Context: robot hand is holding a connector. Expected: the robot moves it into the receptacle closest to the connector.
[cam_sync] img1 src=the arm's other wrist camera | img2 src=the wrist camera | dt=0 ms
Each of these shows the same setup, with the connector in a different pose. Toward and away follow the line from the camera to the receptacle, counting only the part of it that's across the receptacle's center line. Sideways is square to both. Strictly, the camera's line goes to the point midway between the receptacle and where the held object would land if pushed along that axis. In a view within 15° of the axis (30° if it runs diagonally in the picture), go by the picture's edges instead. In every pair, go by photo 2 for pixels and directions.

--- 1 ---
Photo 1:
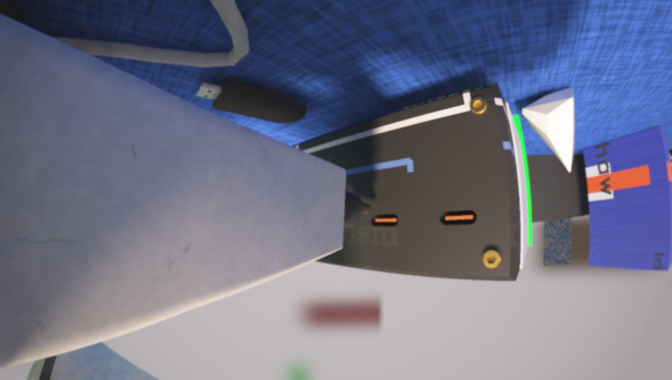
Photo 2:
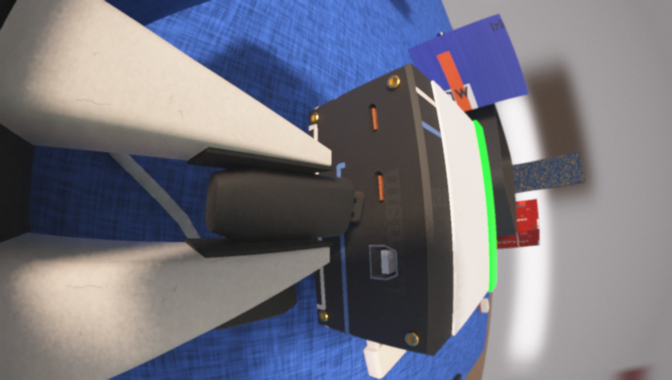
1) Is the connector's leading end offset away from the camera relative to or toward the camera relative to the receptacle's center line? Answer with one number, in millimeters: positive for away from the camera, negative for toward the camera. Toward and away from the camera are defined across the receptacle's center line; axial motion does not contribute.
3.3

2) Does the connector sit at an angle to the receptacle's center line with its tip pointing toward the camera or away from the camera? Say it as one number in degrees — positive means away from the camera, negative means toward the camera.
0
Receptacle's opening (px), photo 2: (378, 187)

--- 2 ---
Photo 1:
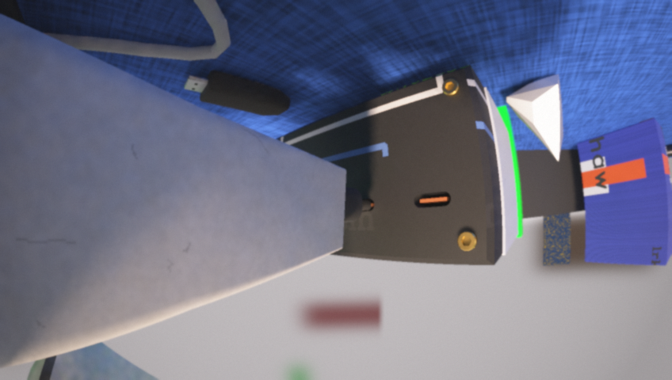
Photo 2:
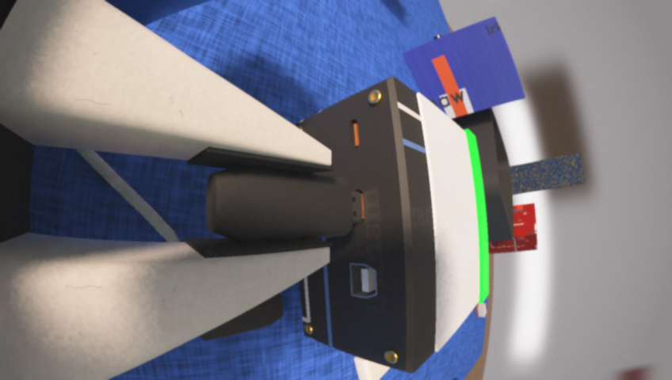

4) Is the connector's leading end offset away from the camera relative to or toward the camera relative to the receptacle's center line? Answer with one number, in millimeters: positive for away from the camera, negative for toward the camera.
-0.1

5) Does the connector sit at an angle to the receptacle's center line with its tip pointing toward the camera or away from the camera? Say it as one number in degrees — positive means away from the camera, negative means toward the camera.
0
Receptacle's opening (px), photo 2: (358, 206)

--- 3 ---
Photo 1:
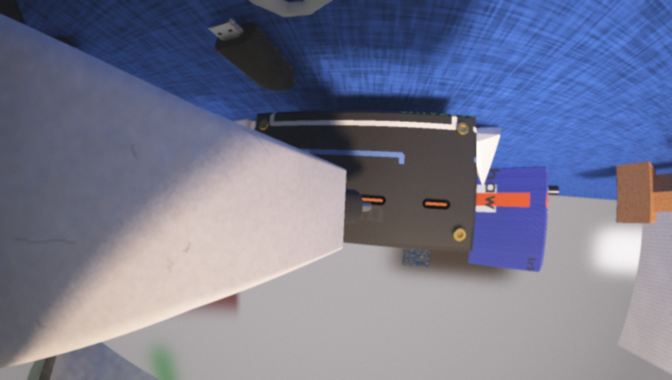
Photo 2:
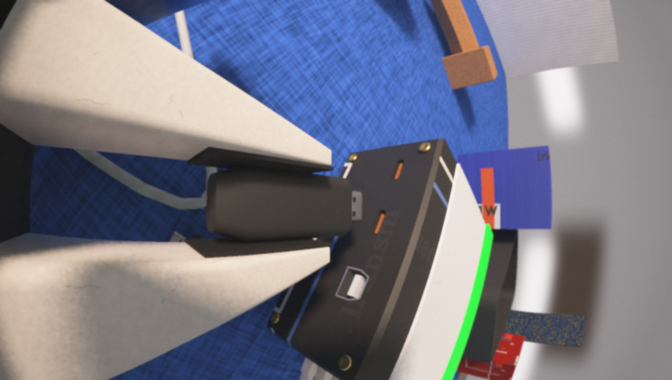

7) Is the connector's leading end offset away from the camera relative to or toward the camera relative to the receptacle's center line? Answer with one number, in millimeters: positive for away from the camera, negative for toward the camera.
-2.8

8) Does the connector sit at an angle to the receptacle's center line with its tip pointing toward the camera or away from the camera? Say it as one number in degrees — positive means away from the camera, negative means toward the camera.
19
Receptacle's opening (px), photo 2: (377, 222)

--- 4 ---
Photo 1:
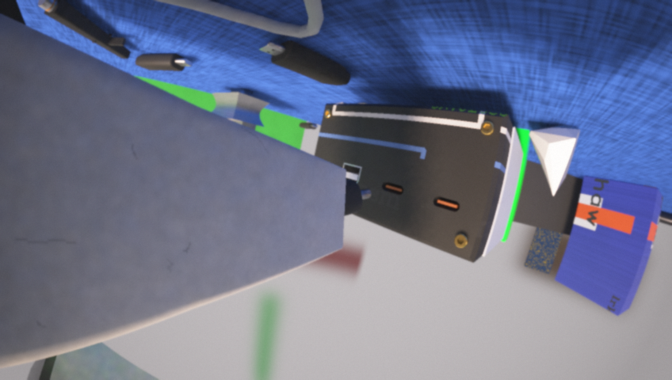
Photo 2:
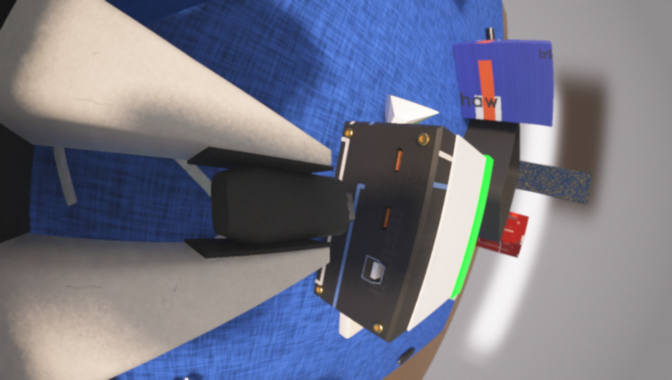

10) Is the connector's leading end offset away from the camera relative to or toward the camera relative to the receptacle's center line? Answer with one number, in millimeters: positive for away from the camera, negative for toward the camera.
-3.3

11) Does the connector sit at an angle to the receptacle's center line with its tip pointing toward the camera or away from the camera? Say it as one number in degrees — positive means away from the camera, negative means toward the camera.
10
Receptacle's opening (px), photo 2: (385, 217)
